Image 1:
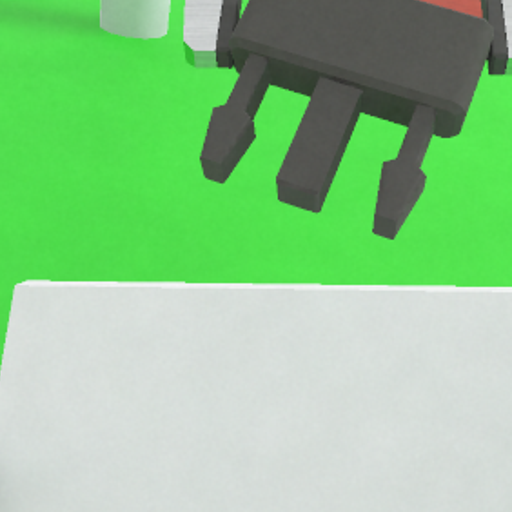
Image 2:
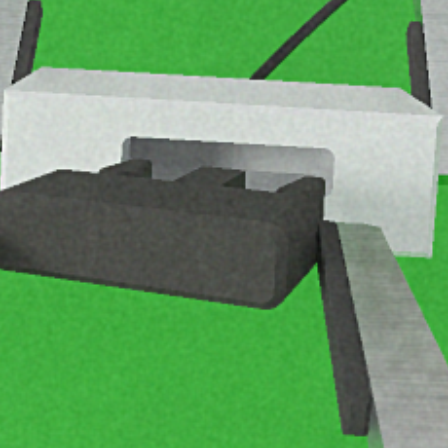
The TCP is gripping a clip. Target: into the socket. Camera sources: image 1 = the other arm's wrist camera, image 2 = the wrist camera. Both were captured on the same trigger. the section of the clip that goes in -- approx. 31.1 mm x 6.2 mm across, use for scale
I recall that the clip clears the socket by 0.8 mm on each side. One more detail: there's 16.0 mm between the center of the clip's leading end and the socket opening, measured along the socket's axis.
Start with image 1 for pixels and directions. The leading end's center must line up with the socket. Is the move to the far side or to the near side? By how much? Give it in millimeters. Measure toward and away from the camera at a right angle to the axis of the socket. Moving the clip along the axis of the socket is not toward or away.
0 mm
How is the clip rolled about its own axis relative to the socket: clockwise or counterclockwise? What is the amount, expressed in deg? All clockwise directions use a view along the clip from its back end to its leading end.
Counterclockwise, 1°
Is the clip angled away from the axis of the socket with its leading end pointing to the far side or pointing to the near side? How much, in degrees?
Far side, 1°
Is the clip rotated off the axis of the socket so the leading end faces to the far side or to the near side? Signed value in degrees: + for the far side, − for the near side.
1
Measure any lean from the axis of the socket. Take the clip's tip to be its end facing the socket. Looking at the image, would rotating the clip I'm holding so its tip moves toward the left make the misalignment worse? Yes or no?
Yes
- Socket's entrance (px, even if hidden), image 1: [287, 309]
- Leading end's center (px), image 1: [296, 198]
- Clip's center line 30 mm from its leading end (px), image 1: [369, 27]
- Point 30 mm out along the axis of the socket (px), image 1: [296, 110]
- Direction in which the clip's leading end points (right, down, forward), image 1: [-0.36, 0.86, -0.37]
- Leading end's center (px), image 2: [224, 189]
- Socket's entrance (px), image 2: [227, 167]
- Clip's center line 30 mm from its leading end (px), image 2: [140, 240]
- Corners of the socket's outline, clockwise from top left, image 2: [122, 135], [335, 148], [331, 198], [119, 185]
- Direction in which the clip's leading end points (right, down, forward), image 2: [0.36, -0.07, 0.93]
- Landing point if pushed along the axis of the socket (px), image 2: [223, 167]
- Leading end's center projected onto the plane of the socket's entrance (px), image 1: [292, 309]
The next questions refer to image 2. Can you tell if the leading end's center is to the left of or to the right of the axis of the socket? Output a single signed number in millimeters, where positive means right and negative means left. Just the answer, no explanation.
-1
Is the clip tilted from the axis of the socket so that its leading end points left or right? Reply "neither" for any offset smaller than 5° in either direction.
Right
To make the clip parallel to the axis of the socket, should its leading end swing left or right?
Left
